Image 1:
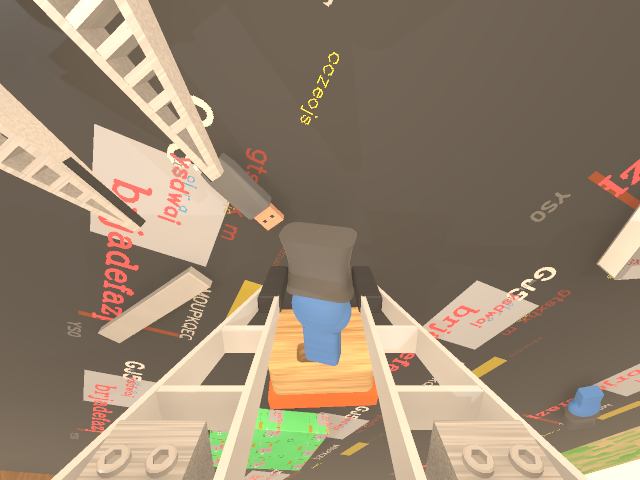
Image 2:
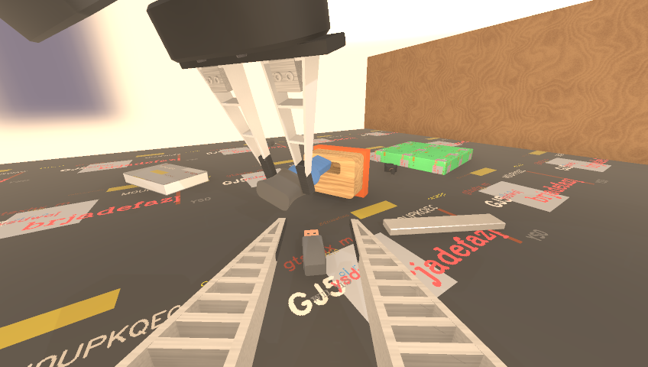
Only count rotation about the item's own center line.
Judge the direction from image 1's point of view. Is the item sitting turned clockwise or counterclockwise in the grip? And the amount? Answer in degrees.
Clockwise, 16°

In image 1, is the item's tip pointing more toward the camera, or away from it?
Away

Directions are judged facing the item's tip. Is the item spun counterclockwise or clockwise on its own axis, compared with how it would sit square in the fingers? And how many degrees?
Counterclockwise, 16°

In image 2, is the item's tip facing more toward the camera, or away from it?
Away
